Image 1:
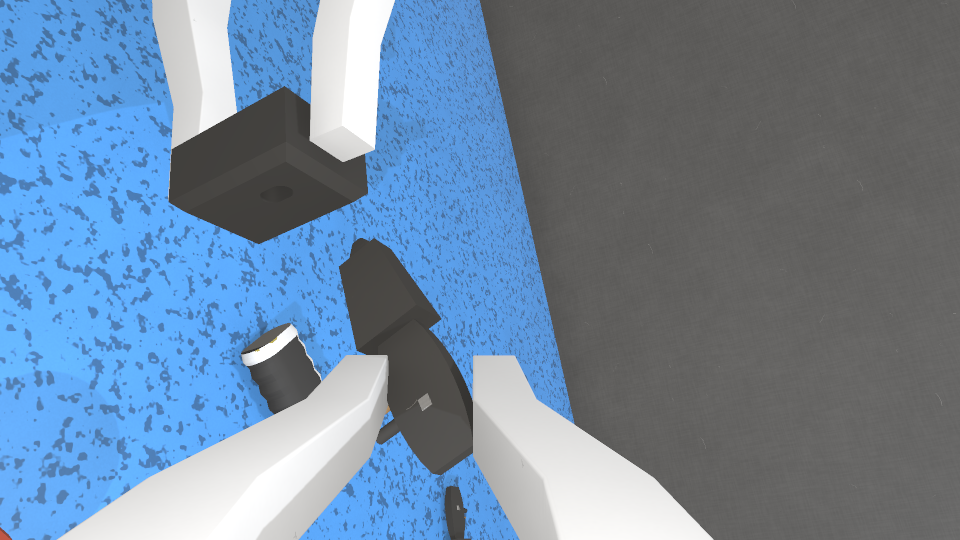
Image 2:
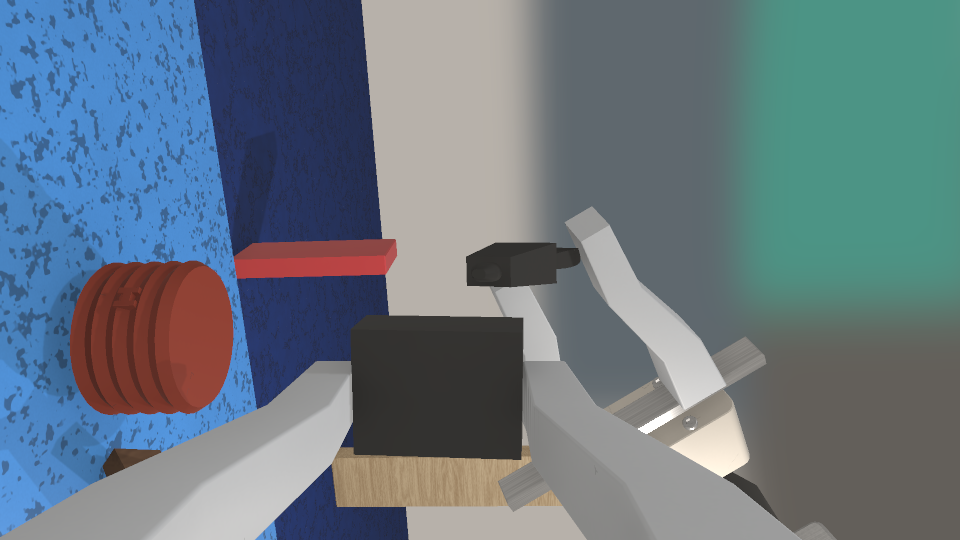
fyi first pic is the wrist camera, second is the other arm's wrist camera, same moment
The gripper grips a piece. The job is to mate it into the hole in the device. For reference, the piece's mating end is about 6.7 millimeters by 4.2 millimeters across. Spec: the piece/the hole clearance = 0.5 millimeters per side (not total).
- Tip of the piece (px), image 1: (358, 242)
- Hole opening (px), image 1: (276, 194)
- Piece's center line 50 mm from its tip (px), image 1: (439, 421)
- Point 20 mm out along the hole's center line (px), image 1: (278, 280)
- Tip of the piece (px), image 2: (478, 274)
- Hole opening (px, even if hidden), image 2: (466, 384)
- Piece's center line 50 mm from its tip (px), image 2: (553, 255)
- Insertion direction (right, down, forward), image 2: [-0.08, 0.14, -0.99]
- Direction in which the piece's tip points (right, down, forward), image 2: [-0.42, 0.10, -0.90]
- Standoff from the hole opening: 3 mm
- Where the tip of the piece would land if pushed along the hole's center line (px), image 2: (477, 276)
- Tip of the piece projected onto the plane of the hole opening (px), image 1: (357, 230)

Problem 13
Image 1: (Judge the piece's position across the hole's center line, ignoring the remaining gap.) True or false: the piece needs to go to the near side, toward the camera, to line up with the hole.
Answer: True

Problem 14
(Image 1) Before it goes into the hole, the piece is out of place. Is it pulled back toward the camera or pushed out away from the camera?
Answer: Pushed out

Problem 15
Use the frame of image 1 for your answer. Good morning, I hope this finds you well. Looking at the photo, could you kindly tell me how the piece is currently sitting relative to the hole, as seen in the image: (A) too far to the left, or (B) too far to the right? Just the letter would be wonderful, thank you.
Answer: B

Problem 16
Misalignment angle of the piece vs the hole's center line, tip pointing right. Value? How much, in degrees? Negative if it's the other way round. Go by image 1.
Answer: -14

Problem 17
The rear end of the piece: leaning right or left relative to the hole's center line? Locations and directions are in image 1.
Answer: Right

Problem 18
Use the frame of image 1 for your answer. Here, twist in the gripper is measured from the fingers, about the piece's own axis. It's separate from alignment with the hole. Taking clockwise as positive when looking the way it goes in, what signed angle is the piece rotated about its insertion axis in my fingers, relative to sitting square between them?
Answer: -32°

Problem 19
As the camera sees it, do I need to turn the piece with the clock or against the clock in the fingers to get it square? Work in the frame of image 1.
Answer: with

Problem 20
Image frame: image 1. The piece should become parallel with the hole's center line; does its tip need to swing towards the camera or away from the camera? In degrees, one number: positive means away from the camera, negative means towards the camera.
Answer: -15

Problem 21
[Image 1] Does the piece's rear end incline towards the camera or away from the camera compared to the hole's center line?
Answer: Towards

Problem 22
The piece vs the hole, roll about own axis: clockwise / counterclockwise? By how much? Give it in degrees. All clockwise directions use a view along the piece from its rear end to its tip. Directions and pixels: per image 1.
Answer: Clockwise, 2°

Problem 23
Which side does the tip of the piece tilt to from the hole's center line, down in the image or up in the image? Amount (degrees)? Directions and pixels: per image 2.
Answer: Up, 2°

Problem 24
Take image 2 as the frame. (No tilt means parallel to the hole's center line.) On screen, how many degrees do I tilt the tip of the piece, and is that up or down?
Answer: 2°, down

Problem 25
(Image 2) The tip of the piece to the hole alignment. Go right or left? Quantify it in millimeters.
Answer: Left, 2 mm

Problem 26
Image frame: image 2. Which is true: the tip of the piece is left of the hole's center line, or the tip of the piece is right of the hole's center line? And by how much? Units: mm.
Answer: Right, 2 mm
